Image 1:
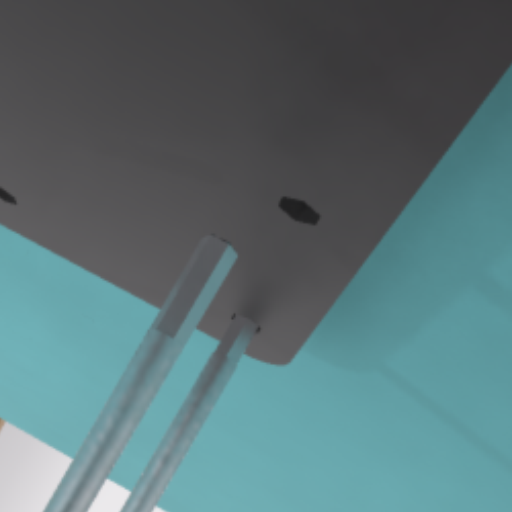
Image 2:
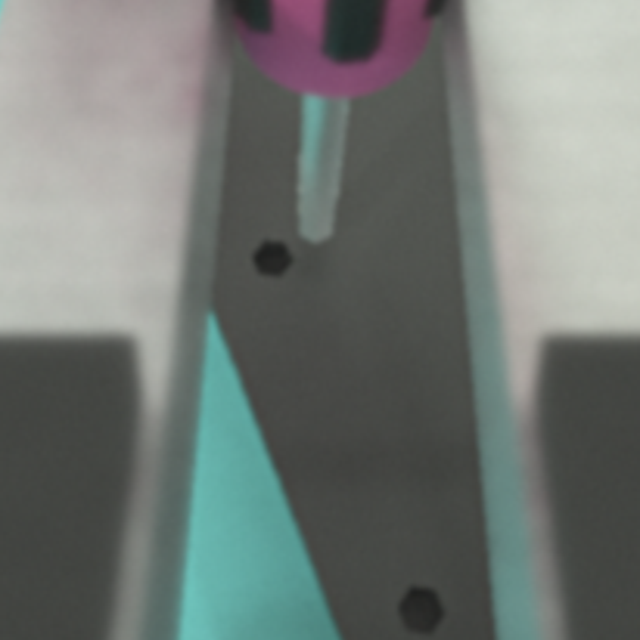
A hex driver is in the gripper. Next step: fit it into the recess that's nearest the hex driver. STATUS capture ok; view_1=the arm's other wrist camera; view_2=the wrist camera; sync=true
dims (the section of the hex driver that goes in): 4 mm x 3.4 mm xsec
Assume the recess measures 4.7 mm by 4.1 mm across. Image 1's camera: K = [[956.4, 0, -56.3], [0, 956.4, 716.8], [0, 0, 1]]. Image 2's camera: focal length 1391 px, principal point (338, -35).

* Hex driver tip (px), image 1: (221, 244)
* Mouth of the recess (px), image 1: (299, 211)
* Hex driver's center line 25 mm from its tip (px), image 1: (85, 476)
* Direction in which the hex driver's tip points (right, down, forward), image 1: [0.50, -0.85, -0.19]
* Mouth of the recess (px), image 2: (272, 258)
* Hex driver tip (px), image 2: (315, 226)
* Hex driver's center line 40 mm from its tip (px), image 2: (329, 51)
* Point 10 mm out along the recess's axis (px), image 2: (271, 225)
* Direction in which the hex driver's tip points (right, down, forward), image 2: [-0.04, 0.52, 0.85]
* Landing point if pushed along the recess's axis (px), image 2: (314, 245)
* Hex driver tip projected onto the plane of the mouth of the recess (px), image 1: (254, 185)
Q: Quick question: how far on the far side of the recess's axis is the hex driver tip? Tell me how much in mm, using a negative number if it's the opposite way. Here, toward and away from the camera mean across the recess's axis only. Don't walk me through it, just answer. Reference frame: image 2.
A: +1
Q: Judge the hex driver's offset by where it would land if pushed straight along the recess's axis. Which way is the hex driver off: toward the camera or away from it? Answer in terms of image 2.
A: Away from the camera, 1 mm.
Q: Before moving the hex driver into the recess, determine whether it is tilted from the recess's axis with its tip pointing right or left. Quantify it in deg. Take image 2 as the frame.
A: Left, 1°
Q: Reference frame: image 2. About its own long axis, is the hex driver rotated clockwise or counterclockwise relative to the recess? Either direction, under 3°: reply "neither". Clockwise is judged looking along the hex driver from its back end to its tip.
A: Clockwise
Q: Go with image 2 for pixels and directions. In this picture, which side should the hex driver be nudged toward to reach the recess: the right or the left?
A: It should be nudged toward the left.
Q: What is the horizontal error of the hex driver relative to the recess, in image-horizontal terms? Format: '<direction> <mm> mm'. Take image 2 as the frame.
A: right 5 mm
